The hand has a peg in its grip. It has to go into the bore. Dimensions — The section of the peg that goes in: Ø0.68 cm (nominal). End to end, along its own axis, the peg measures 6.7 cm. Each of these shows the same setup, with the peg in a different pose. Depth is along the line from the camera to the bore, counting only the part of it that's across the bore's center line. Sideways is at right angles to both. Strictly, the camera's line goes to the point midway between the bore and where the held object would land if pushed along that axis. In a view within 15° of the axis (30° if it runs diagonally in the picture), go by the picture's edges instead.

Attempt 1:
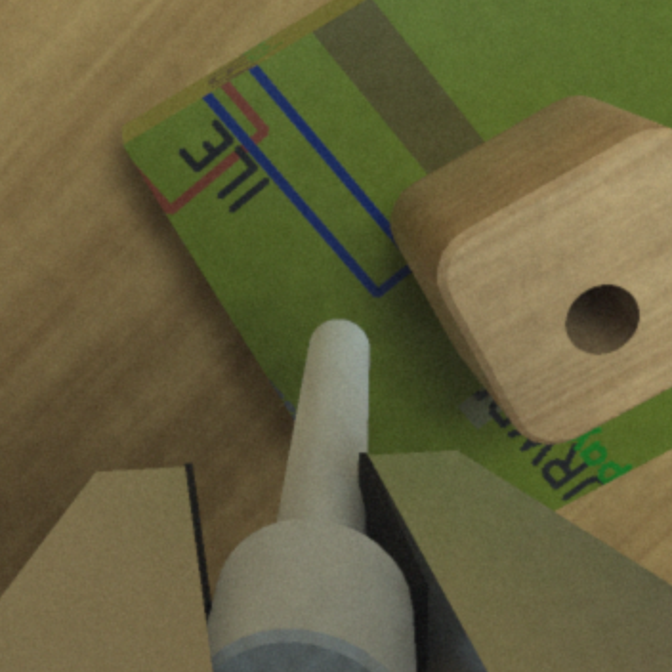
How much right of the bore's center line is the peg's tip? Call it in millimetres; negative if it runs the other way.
-30.9
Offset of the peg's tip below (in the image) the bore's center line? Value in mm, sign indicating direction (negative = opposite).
2.5
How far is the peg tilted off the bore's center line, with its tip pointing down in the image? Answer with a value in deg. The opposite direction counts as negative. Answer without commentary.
3
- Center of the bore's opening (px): (602, 319)
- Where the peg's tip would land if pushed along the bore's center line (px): (337, 344)

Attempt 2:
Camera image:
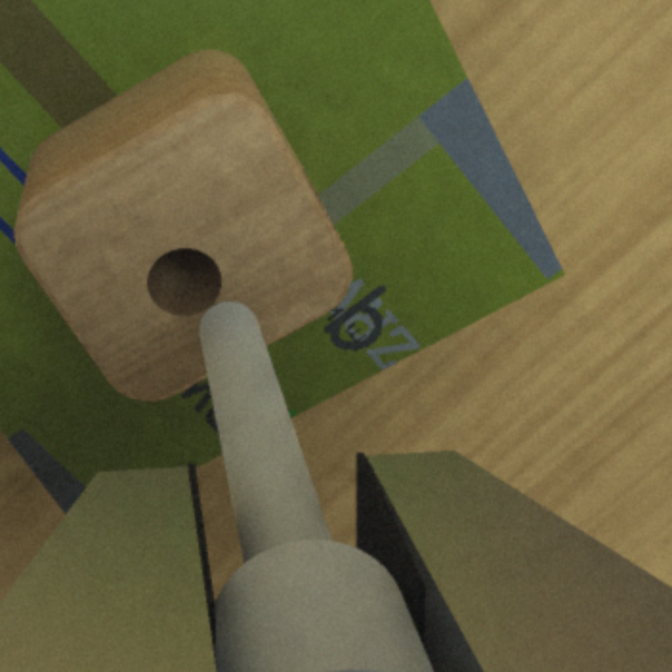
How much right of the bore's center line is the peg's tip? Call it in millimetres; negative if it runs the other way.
4.1
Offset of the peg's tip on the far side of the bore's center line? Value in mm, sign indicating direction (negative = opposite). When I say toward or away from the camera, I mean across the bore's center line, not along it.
4.9
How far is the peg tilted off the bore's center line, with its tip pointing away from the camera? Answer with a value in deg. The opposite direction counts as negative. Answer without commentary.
5
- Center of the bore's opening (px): (184, 282)
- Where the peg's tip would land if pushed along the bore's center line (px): (225, 313)

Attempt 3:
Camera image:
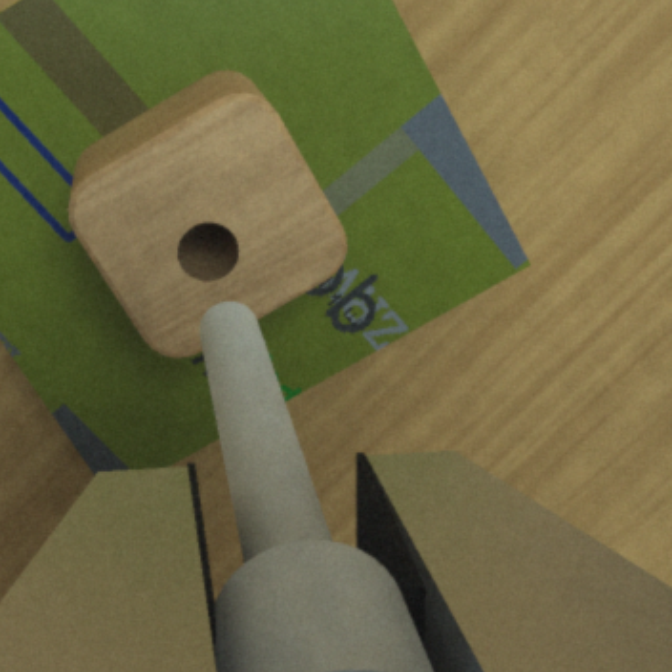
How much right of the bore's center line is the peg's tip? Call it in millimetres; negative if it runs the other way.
0.0
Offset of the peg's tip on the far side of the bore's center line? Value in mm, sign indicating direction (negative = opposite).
0.0
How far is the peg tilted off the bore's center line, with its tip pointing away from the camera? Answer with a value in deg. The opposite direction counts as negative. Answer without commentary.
0
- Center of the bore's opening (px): (208, 252)
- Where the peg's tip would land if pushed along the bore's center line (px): (208, 252)

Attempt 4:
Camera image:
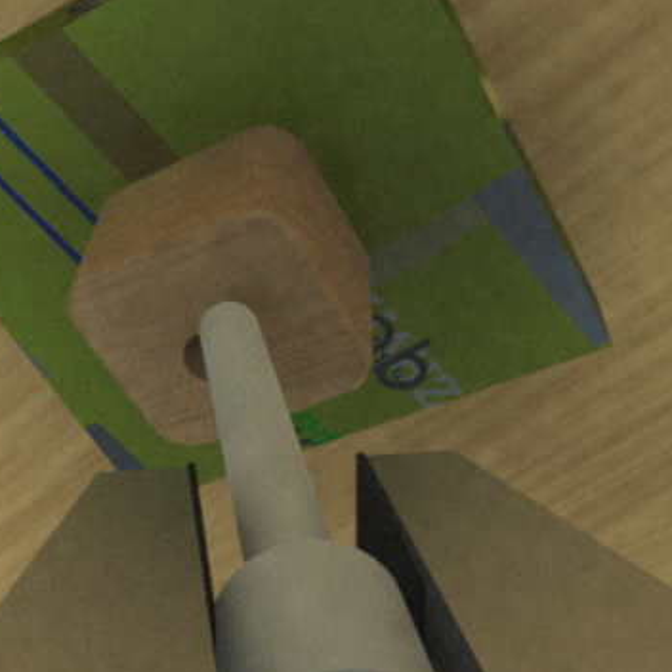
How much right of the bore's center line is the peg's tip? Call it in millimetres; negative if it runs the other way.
0.9
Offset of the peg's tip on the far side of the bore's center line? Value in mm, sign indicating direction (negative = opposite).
-13.0
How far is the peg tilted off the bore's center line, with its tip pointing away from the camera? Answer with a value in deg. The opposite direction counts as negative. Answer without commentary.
17
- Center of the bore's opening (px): (216, 357)
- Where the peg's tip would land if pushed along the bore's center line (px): (237, 276)

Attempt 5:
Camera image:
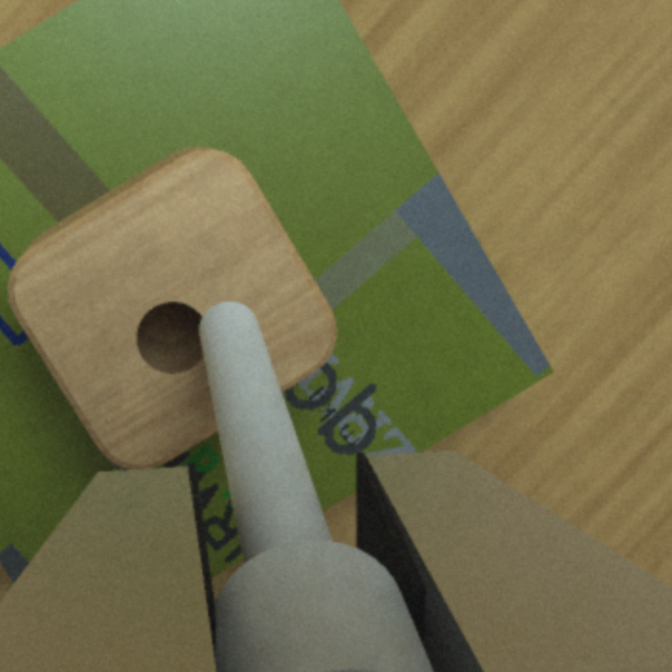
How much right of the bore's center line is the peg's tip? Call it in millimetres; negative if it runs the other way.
6.2
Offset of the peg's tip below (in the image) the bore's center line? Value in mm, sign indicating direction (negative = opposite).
-1.9
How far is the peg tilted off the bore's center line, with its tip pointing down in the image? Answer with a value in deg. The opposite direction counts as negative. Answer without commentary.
-11
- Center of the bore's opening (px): (172, 337)
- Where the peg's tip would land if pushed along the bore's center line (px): (224, 321)

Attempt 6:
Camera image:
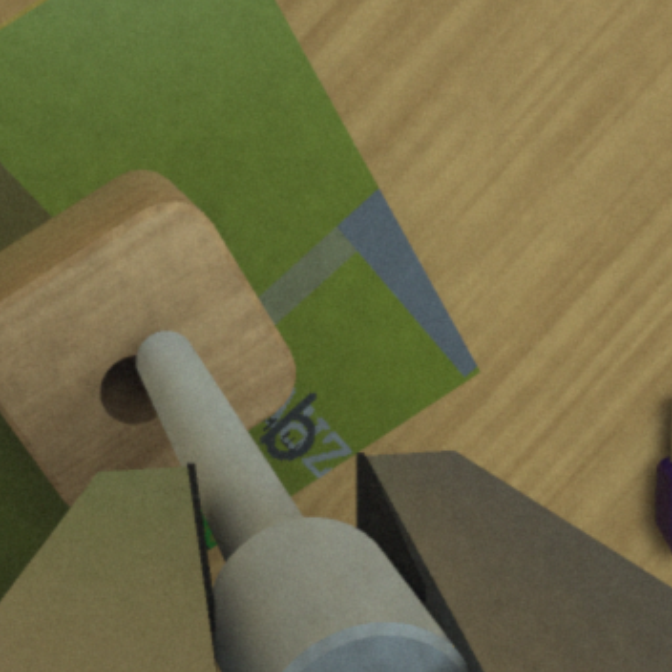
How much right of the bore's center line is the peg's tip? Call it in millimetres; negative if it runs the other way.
4.6
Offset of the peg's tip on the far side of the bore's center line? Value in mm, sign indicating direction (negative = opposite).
-3.2
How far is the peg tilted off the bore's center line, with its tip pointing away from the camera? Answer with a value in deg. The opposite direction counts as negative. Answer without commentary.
2
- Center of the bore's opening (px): (136, 390)
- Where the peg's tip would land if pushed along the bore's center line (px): (160, 350)

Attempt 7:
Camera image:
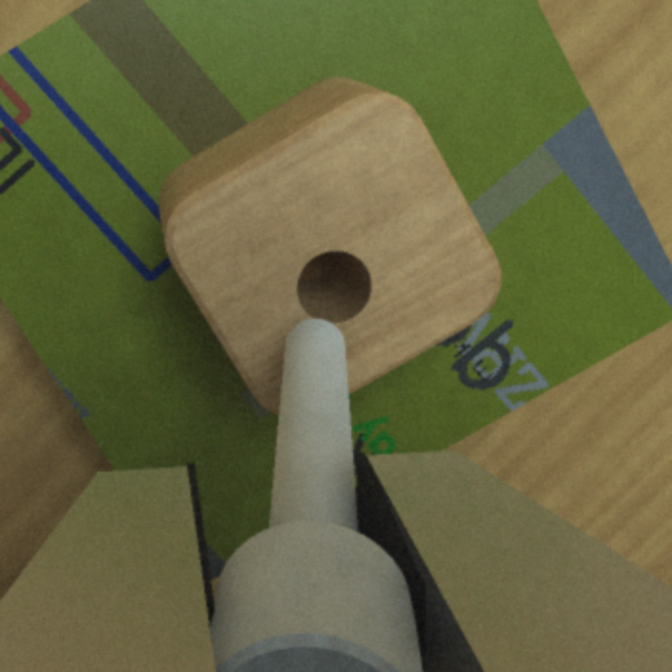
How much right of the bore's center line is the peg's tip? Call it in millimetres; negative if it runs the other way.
-2.4
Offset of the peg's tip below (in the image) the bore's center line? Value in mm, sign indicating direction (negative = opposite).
6.4
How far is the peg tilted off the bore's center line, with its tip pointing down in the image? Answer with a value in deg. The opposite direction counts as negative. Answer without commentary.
-1
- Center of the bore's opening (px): (334, 287)
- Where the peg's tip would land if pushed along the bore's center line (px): (311, 340)

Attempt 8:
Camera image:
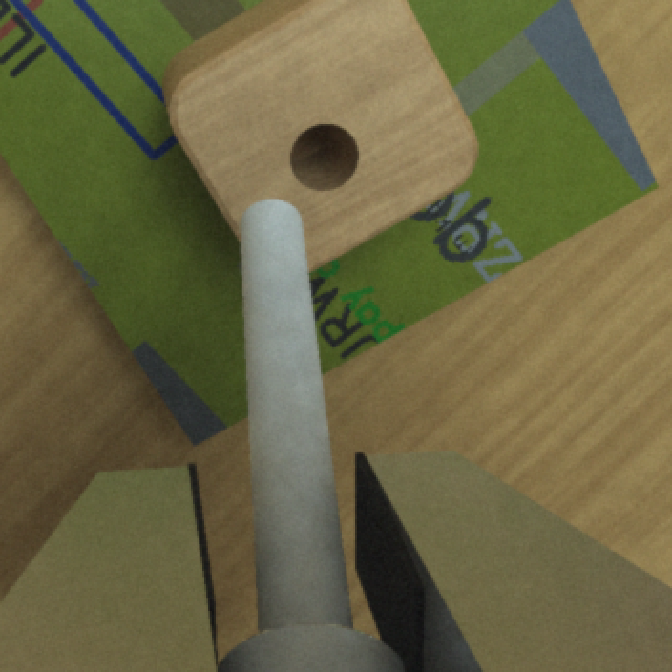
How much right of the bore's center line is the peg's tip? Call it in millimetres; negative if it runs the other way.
-9.4
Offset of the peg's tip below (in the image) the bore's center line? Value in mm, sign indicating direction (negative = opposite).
3.1
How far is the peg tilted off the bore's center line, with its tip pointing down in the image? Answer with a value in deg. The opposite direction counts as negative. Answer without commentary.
-20
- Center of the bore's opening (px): (324, 157)
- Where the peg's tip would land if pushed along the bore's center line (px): (249, 182)
